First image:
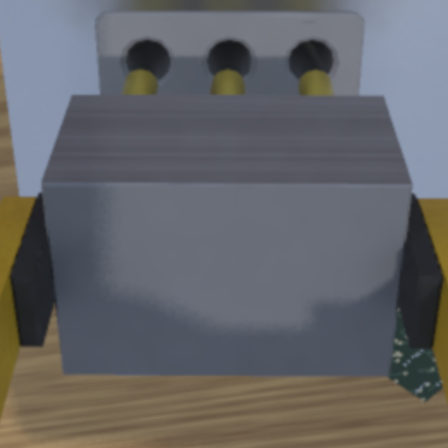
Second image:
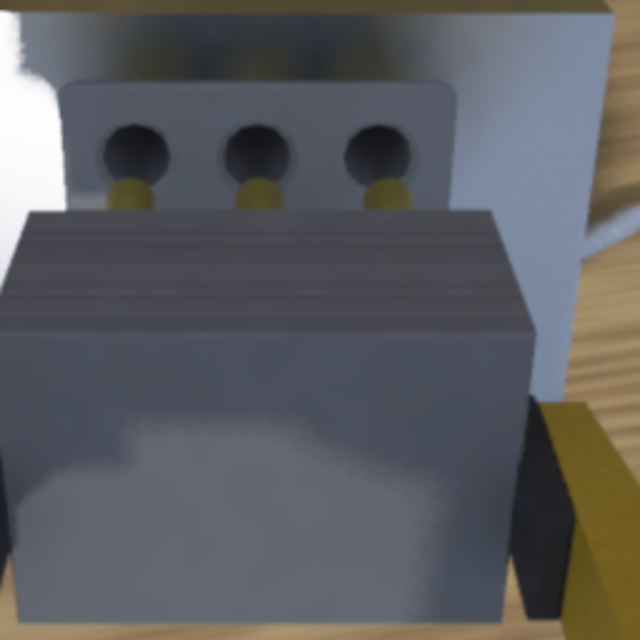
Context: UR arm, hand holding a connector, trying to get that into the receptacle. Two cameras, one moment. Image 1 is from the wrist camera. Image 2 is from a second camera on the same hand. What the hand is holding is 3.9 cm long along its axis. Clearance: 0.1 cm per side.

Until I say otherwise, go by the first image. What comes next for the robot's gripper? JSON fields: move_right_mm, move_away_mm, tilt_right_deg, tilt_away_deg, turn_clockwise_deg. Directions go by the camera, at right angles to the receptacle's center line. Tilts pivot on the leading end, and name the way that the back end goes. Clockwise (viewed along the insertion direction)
{"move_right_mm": 0.2, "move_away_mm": 0.6, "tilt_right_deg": 0, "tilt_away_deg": 0, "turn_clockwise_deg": 0}
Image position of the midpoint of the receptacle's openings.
[229, 100]
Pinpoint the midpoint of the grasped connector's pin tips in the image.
[227, 125]
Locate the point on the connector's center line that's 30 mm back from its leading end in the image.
[226, 239]
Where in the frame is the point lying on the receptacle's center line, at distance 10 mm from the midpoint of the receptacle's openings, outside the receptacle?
[229, 130]
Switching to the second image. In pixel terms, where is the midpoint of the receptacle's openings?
[257, 216]
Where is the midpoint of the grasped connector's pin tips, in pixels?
[258, 260]
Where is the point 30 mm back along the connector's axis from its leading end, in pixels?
[259, 422]
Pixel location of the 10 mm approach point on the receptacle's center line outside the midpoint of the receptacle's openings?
[256, 256]
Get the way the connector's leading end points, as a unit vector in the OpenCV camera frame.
[0.00, -0.53, 0.85]
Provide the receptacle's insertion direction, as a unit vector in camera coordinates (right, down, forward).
[0.00, -0.53, 0.85]
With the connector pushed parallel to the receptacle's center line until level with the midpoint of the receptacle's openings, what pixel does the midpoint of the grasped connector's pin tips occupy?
[259, 221]
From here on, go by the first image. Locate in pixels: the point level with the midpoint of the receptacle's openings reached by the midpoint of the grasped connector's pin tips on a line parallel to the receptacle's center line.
[228, 97]
